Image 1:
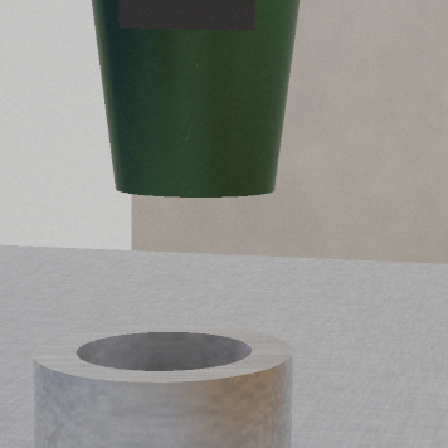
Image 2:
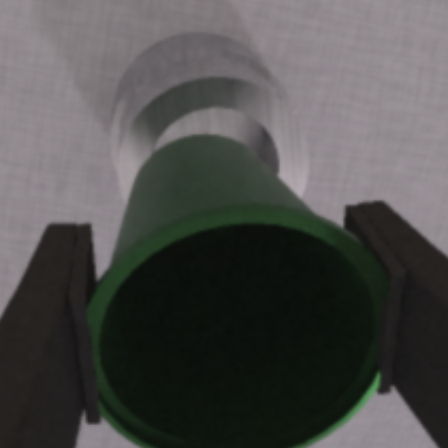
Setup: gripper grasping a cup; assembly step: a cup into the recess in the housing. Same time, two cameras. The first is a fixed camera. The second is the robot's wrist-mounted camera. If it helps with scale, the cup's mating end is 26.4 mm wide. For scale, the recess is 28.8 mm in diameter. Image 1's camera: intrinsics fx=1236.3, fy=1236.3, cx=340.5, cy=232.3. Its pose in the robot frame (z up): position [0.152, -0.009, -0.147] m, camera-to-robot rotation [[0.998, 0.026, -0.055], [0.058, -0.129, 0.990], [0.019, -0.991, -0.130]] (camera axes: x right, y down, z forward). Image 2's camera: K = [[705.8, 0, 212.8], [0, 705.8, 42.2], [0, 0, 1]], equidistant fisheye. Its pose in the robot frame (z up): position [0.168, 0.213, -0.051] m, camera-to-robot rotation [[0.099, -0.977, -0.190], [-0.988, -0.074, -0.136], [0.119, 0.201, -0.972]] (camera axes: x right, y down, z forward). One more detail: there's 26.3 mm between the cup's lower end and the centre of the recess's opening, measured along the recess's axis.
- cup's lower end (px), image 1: (195, 189)
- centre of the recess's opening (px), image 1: (164, 350)
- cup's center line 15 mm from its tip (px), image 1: (196, 99)
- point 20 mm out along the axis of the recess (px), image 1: (164, 230)
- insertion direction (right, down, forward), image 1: [-0.02, 0.99, 0.13]
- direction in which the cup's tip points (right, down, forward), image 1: [-0.02, 0.99, 0.13]
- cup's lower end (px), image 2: (202, 202)
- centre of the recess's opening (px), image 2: (214, 170)
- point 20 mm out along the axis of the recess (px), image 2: (227, 208)
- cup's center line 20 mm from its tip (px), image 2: (216, 254)
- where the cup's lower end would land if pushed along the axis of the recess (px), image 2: (190, 151)
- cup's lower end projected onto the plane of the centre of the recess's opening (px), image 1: (195, 343)

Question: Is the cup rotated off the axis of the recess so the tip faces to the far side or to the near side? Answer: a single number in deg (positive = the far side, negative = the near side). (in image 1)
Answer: 0.0

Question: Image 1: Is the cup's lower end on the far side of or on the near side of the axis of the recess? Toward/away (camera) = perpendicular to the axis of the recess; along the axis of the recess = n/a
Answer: far side
